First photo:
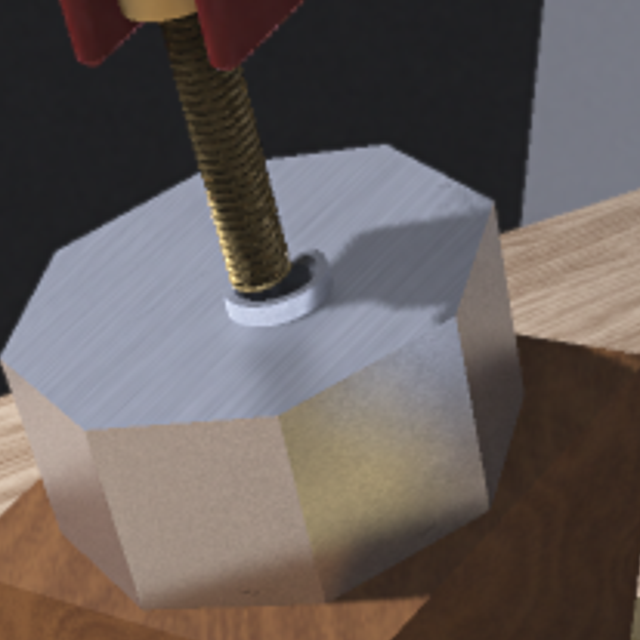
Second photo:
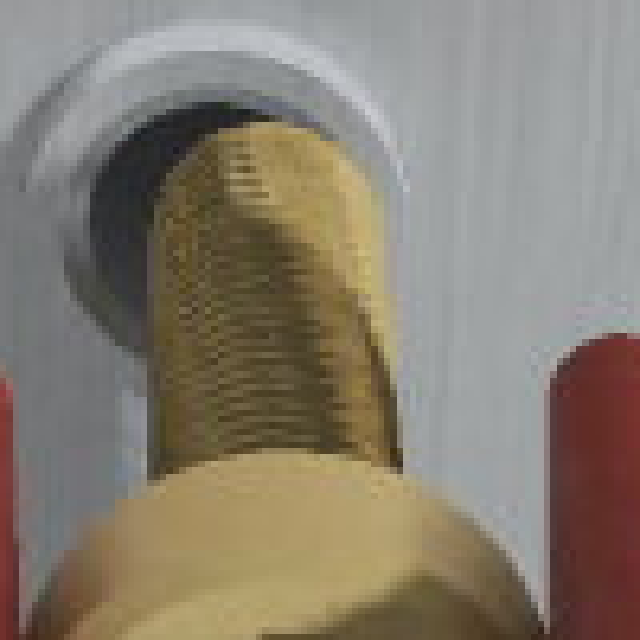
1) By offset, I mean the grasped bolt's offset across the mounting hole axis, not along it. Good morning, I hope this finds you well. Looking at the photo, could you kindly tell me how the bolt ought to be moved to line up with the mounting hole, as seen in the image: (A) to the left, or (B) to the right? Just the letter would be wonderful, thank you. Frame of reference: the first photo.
B

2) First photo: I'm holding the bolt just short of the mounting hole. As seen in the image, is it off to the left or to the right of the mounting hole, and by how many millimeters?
To the left, 2 mm

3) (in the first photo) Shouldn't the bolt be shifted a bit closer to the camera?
Yes

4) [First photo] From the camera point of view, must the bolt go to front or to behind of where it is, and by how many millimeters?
To front, 1 mm

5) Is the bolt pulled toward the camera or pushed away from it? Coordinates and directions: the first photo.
pushed
